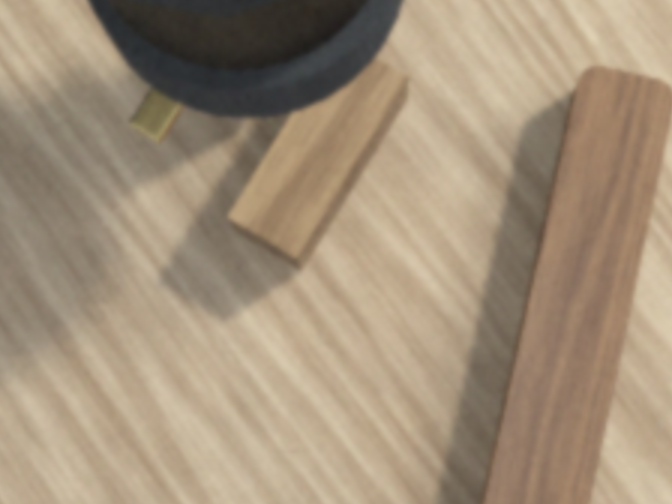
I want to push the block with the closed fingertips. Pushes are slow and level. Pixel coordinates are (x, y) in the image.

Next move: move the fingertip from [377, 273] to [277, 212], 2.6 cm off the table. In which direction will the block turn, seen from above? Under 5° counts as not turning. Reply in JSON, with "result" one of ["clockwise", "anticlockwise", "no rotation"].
{"result": "clockwise"}

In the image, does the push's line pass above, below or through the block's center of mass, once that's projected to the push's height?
Below it

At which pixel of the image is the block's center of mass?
[320, 156]
